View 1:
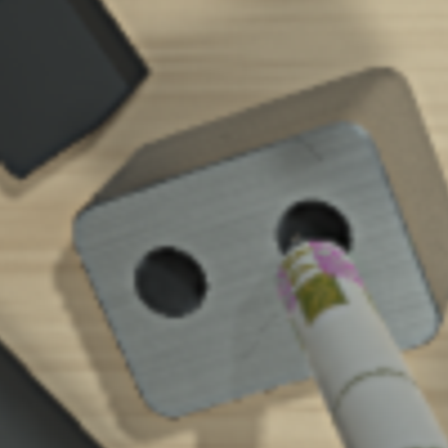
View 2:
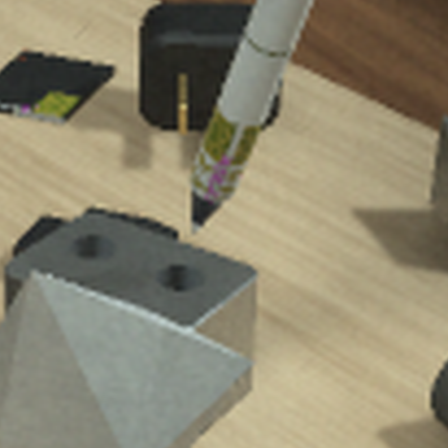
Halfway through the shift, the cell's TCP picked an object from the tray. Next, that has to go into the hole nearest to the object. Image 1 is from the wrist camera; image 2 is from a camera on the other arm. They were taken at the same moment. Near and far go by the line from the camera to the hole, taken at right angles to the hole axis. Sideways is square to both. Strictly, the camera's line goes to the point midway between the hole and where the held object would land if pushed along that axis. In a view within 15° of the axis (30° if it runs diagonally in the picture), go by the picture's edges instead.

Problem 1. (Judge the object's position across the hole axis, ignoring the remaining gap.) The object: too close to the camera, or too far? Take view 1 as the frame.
Too close
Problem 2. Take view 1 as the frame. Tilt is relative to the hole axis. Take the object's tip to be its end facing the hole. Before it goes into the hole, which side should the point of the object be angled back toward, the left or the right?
It should be angled back toward the right.
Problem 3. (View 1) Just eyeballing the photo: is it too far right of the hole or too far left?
It's too far left.
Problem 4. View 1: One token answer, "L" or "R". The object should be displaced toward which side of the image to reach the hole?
R
